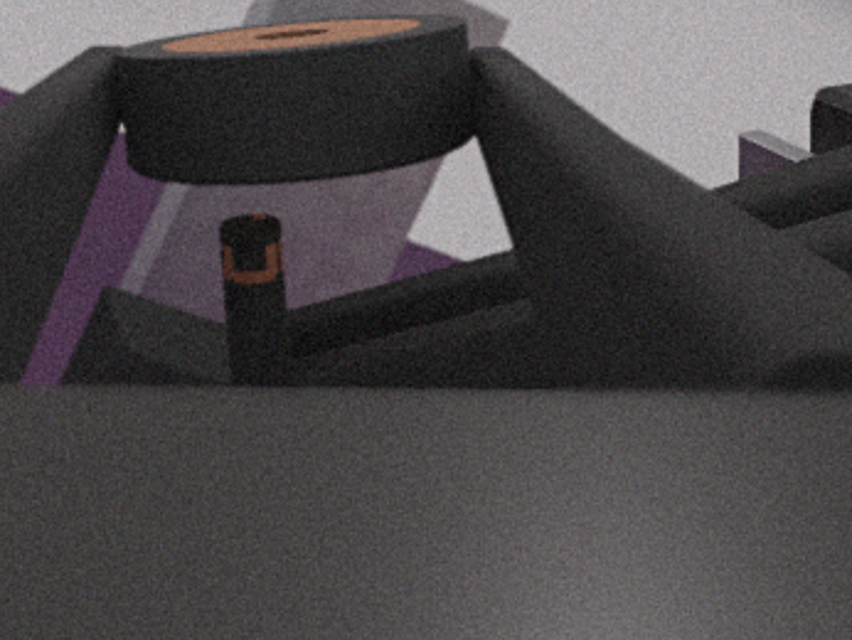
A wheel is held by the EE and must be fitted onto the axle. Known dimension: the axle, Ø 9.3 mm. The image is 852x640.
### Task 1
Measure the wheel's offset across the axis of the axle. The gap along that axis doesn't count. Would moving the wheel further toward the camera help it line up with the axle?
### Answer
No
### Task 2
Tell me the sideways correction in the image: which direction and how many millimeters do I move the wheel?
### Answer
Left, 8.2 mm
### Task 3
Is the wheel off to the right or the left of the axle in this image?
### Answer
The right
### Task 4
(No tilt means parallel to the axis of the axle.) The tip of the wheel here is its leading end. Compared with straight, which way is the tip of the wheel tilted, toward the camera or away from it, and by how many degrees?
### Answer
Toward the camera, 7.9°
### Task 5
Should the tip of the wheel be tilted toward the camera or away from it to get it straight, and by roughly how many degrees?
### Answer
Away from the camera, 7.9°
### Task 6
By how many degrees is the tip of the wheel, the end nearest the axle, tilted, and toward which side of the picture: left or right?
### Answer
1.7° to the right
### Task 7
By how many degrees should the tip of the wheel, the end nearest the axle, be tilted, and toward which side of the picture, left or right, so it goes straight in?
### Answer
1.7° to the left
